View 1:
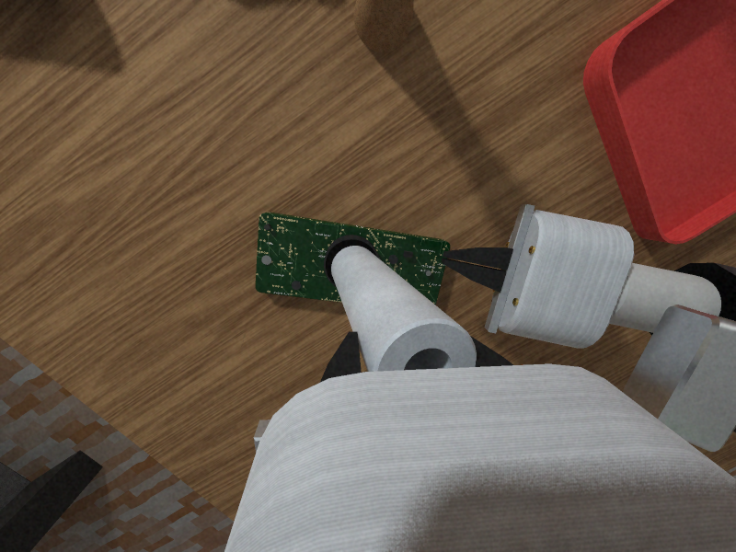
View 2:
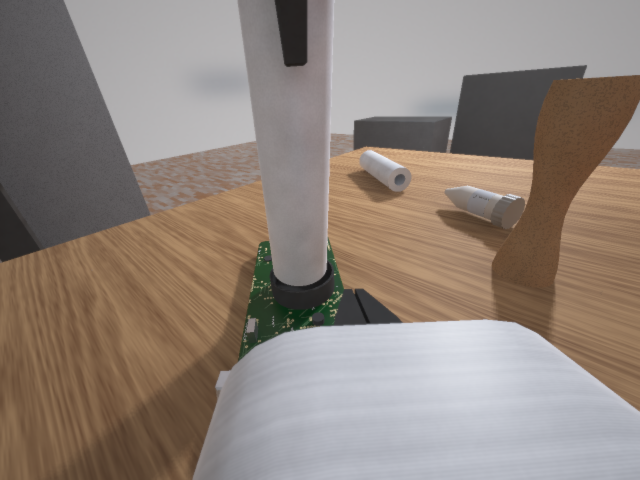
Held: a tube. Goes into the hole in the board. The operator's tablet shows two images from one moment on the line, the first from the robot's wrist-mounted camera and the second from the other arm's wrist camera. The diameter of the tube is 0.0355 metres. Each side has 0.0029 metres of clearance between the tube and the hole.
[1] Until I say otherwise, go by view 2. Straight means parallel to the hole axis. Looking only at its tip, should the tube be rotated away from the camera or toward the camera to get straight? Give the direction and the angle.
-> Toward the camera, 7°
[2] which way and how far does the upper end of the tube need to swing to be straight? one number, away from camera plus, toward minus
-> +7°
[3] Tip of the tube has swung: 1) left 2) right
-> 1
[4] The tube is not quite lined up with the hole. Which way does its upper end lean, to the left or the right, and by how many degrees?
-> To the right, 3°
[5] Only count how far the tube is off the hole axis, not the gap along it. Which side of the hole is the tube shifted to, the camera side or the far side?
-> The camera side, 2 mm.
